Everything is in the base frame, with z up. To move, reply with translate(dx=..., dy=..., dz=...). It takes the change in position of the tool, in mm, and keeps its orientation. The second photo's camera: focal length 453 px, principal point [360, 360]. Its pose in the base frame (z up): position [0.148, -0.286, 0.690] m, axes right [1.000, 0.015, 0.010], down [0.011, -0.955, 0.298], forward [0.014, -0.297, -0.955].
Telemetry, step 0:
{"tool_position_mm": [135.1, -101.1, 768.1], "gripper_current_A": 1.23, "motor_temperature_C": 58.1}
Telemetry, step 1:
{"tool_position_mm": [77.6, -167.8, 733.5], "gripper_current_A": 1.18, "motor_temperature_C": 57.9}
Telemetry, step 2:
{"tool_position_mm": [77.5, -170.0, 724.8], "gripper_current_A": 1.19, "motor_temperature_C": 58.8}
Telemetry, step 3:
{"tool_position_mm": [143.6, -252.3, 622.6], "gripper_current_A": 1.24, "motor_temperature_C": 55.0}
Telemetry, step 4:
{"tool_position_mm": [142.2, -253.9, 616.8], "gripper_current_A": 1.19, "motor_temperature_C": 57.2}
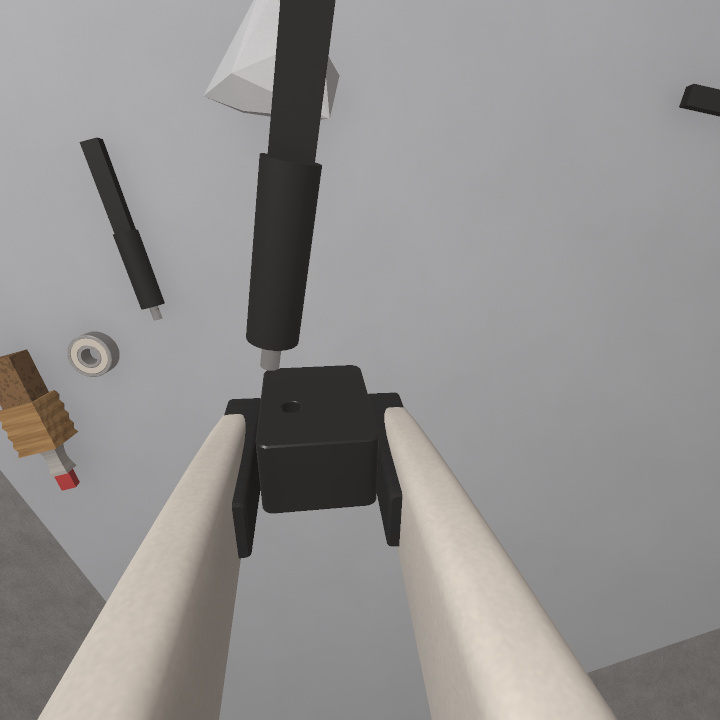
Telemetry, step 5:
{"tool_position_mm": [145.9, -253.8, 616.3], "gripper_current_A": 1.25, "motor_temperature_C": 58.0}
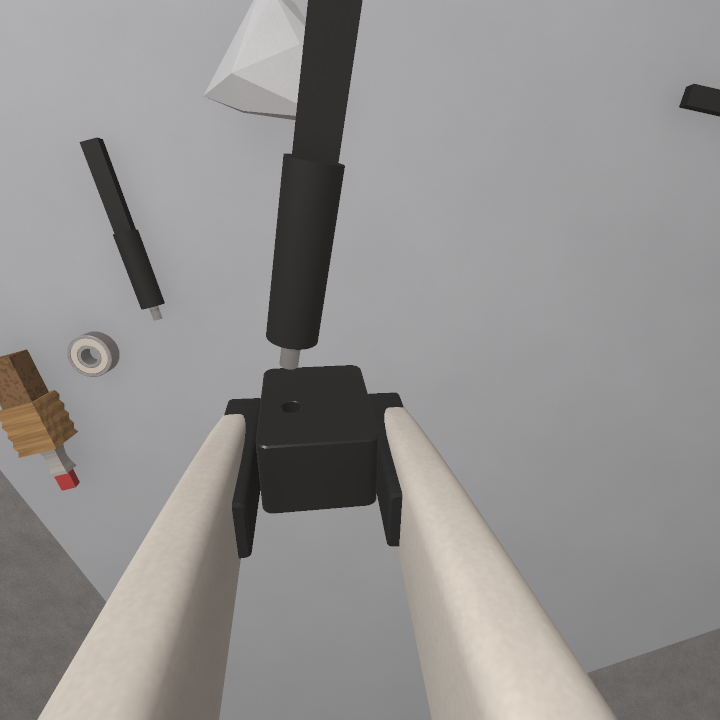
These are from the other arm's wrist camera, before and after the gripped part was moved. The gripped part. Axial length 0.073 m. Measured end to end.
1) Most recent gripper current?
1.25 A

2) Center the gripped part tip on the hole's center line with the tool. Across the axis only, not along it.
translate(dx=0.0, dy=0.0, dz=0.0)

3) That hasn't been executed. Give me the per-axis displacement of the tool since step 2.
[68.4, -83.8, -108.5]

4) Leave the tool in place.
translate(dx=0.0, dy=0.0, dz=0.0)
